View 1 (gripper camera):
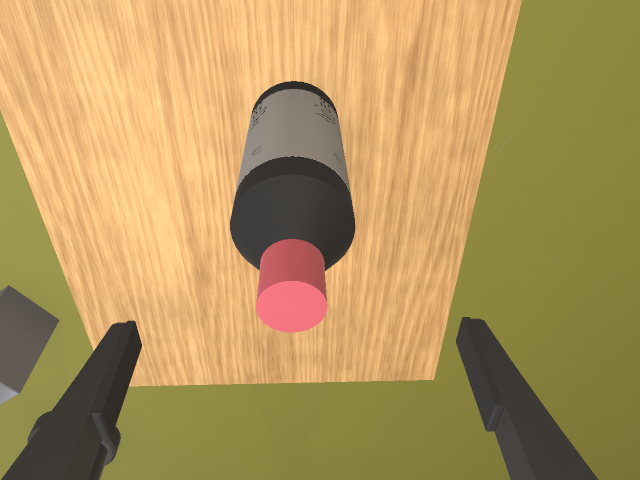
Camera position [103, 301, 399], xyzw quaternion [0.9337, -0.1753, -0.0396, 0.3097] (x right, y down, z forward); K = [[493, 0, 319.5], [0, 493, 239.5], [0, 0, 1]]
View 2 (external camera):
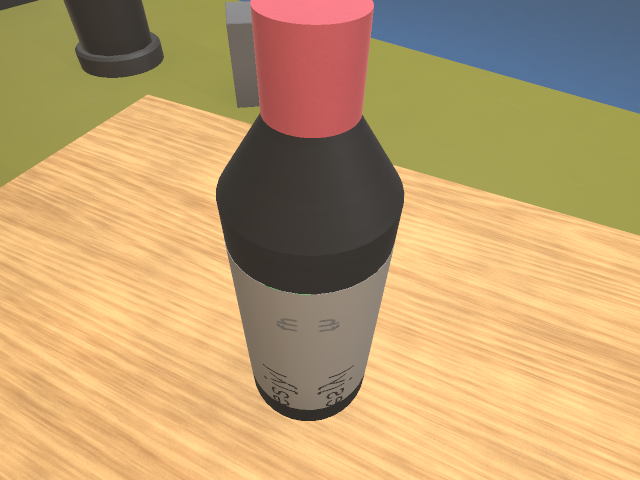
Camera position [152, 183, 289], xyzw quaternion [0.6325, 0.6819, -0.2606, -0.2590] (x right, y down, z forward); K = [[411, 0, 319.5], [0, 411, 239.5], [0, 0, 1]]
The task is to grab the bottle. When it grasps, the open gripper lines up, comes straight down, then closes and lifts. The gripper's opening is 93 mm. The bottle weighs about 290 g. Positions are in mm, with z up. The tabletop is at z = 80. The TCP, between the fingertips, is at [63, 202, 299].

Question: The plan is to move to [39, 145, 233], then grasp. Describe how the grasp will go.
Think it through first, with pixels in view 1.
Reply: Open fingertips: [198, 320] and [396, 318]
Their height above the table: 153 mm
Way in: clear.
Between the pads: nothing. They close 12 mm to the side of it.
Answer: The fingers miss it, and close on air.

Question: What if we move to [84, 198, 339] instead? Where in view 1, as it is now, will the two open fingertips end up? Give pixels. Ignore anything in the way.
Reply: [184, 455] and [600, 446]
